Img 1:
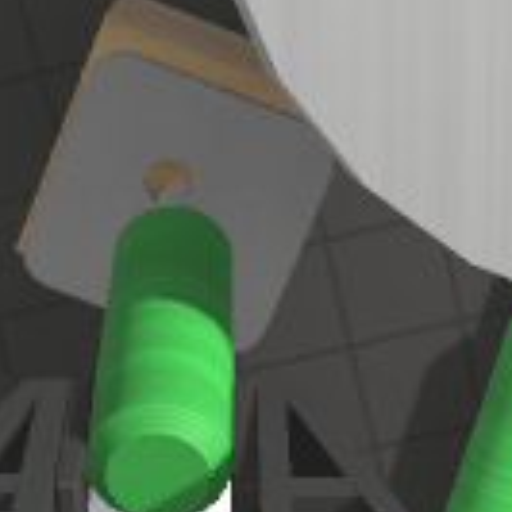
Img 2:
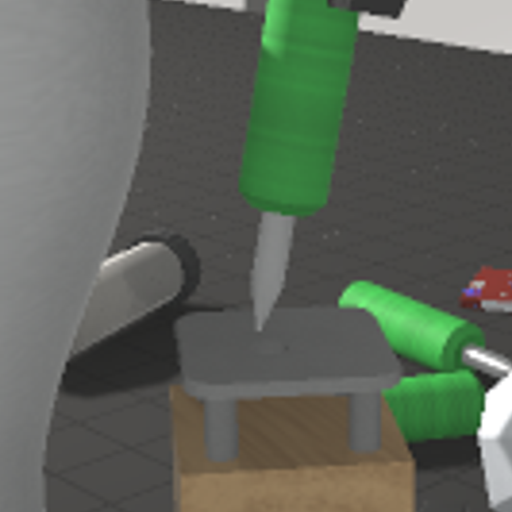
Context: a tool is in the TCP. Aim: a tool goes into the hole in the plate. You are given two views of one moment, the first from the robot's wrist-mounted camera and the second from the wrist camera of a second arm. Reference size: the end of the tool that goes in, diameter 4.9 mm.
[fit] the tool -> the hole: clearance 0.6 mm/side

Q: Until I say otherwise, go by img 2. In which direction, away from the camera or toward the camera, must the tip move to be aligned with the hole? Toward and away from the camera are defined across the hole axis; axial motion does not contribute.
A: toward
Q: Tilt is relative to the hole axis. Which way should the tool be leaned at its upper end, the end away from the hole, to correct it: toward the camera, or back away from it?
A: Toward the camera
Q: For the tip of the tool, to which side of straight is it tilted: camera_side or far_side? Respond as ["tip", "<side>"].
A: ["tip", "camera_side"]
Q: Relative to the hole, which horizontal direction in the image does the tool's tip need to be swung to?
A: Right
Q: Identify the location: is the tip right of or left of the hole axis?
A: left
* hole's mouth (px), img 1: (169, 182)
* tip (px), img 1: (178, 180)
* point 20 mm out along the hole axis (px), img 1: (161, 222)
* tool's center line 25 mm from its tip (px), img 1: (172, 274)
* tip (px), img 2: (259, 330)
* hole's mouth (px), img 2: (268, 347)
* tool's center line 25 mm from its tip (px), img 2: (286, 171)
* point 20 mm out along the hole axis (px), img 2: (266, 223)
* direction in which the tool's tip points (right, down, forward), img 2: [-0.19, 0.95, 0.24]
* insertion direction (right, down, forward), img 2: [-0.02, 0.94, 0.35]
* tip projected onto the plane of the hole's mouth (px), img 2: (259, 346)
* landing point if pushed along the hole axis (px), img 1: (179, 175)
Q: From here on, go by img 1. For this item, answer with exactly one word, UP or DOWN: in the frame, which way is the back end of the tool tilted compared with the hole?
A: DOWN
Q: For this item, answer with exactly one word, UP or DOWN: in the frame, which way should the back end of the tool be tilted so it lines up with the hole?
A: UP
